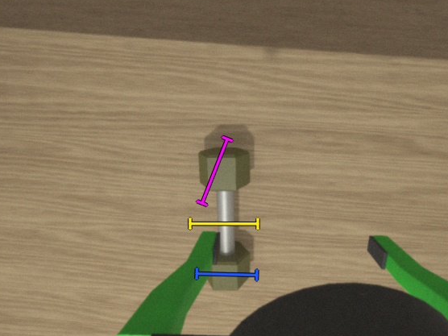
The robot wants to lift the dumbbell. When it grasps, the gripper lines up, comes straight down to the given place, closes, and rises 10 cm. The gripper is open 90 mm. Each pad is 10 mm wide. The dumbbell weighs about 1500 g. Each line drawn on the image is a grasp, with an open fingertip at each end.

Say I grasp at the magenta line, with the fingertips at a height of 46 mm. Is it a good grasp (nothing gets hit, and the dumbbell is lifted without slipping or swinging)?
No.
